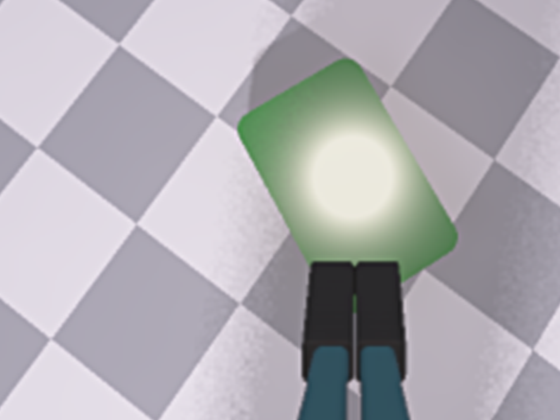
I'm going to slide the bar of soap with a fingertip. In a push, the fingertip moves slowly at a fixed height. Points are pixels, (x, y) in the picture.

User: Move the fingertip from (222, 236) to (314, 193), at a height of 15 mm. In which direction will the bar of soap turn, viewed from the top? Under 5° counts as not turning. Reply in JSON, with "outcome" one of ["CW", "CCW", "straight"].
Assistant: {"outcome": "straight"}
